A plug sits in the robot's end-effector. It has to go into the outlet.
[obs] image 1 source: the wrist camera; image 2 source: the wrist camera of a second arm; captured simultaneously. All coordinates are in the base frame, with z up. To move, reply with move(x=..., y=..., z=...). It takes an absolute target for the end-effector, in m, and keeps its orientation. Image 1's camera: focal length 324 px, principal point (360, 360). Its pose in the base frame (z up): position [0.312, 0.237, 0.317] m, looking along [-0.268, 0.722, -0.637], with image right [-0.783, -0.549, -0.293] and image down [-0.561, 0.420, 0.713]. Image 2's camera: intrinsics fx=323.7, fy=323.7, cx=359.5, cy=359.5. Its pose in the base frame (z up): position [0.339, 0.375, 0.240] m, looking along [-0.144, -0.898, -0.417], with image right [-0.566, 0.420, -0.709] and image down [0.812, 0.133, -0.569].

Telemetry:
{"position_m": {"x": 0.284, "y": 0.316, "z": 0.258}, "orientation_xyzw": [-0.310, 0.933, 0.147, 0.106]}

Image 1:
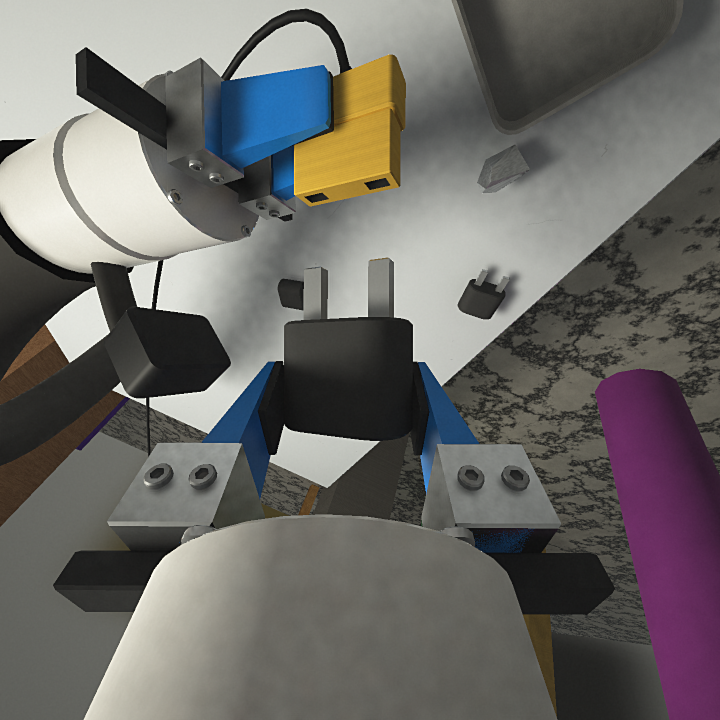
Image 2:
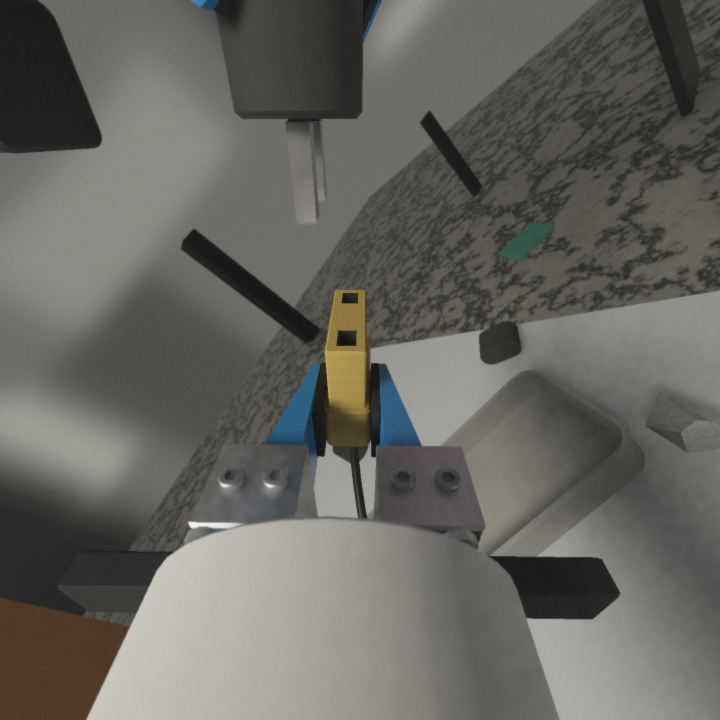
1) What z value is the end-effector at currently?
0.258
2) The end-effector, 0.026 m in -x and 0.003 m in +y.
move(x=0.258, y=0.319, z=0.258)
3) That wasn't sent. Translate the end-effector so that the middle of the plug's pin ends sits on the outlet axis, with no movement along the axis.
move(x=0.282, y=0.323, z=0.252)
